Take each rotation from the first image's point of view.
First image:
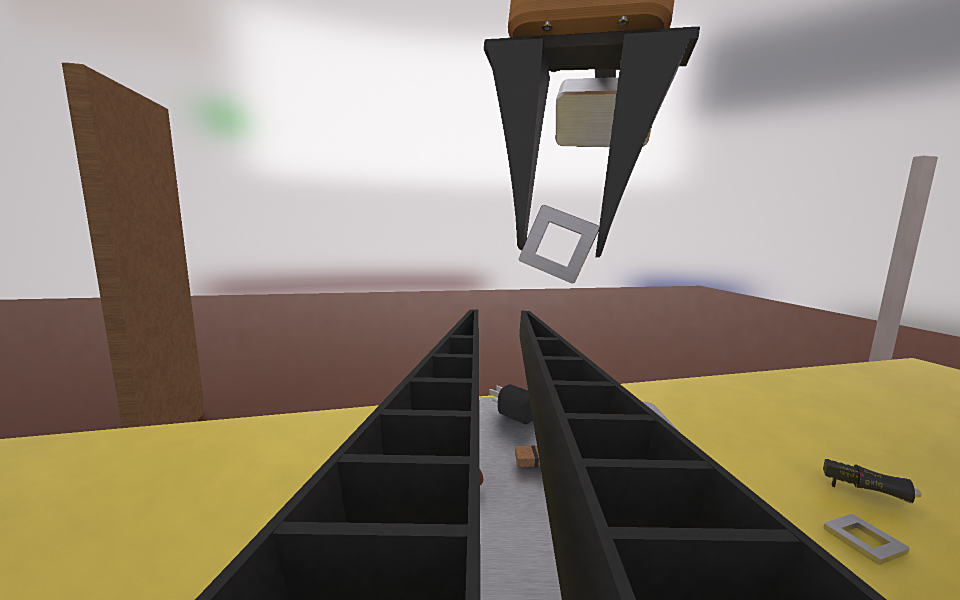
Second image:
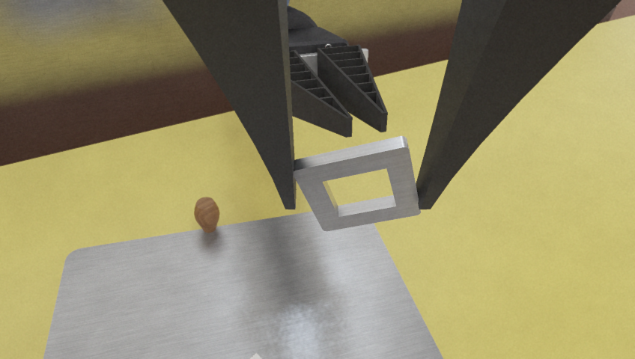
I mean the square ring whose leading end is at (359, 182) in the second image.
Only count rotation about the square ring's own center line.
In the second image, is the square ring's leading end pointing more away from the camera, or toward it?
Away
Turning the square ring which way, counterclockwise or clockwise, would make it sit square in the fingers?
Counterclockwise
